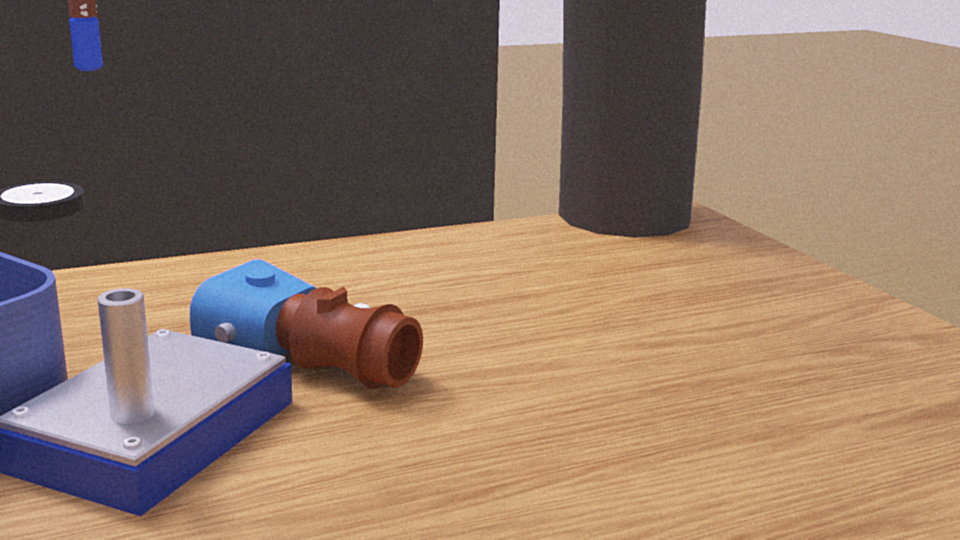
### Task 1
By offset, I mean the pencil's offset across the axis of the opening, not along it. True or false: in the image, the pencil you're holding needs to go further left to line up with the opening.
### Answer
False

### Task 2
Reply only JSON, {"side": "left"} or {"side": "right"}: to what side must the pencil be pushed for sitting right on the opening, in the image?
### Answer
{"side": "right"}

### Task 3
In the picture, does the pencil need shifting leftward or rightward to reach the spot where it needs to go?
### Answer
It needs shifting rightward.

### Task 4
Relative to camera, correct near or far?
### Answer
Near
